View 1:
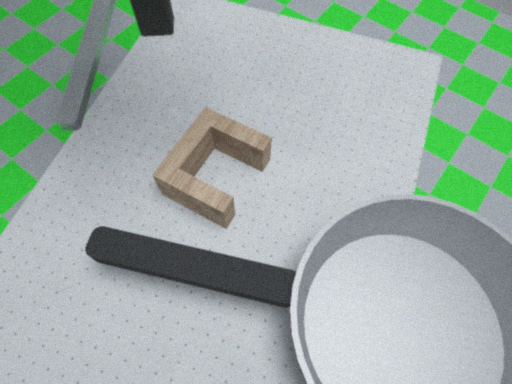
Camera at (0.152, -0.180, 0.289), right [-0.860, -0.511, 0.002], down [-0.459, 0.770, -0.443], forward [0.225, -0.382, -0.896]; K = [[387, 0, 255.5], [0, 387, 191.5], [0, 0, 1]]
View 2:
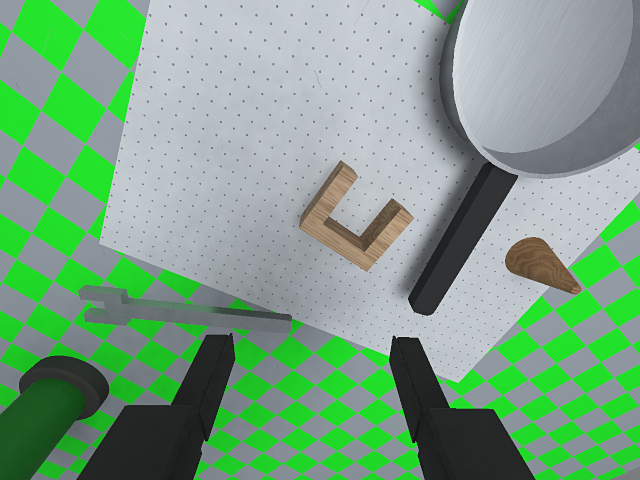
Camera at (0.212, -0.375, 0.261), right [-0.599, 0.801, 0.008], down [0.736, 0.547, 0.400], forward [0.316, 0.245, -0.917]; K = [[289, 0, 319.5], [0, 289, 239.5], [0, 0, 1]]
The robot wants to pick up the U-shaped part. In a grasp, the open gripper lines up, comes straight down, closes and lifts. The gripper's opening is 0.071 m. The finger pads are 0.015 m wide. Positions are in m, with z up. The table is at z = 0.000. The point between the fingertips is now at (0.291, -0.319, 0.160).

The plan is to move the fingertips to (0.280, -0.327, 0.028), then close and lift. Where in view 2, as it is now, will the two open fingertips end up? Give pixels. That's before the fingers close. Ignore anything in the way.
(272, 219) and (356, 221)

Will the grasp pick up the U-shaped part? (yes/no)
yes
